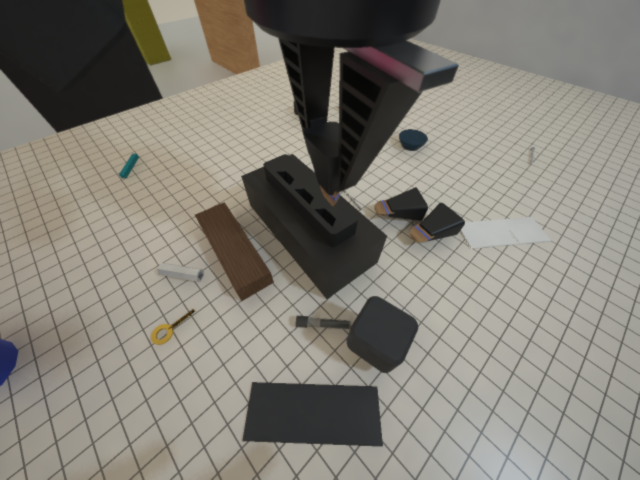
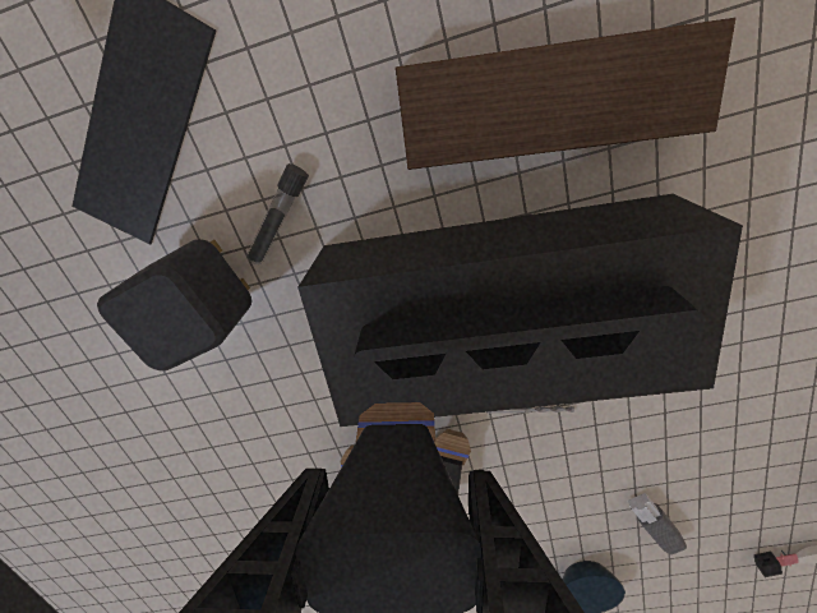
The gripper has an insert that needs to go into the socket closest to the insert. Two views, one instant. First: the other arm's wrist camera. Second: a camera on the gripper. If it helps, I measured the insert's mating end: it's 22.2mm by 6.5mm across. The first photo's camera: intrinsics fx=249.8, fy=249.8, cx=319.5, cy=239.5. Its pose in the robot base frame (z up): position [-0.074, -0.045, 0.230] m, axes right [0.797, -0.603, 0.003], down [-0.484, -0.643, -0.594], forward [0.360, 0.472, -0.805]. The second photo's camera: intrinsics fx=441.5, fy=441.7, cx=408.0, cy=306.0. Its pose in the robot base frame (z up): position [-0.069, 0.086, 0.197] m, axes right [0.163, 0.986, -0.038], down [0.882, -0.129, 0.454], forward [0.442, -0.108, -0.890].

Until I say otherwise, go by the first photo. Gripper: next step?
Twist the insert 7° anticlockwise, as seen from its rear end. Shift the insert 3 mm to the left and 3 mm further from the camera. Then push it straight in.
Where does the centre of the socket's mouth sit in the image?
(326, 215)
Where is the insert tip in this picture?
(330, 200)
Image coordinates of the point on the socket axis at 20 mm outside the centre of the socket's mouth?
(327, 199)
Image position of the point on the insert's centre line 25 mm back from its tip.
(331, 175)
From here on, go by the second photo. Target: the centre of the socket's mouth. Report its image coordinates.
(411, 367)
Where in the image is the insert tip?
(398, 408)
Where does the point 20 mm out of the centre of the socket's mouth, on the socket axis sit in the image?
(409, 404)
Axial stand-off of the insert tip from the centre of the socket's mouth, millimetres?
21 mm
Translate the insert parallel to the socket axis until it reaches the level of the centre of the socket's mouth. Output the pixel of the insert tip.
(401, 369)
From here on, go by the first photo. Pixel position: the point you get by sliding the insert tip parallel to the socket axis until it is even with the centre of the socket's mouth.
(329, 218)
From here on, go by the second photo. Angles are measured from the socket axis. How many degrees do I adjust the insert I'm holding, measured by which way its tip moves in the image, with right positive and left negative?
2°
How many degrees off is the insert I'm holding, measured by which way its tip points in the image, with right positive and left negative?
-2°
